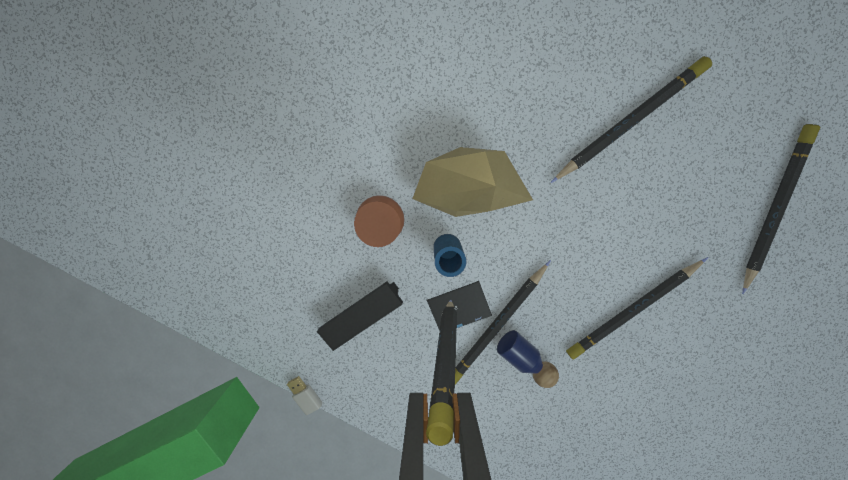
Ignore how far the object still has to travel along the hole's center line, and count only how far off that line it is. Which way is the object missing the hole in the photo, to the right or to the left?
It's missing it to the left.
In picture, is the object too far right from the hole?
No
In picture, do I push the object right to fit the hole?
Yes
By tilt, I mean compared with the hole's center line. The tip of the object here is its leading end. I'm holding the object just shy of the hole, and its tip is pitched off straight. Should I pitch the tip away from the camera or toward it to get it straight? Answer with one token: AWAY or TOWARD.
TOWARD
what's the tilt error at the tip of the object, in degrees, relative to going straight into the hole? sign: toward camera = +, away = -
-3°
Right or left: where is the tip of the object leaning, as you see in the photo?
right
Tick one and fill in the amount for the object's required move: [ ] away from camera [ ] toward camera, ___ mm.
Toward camera, 23.1 mm
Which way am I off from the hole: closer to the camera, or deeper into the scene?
Deeper into the scene.
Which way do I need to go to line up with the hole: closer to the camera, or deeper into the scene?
Closer to the camera.
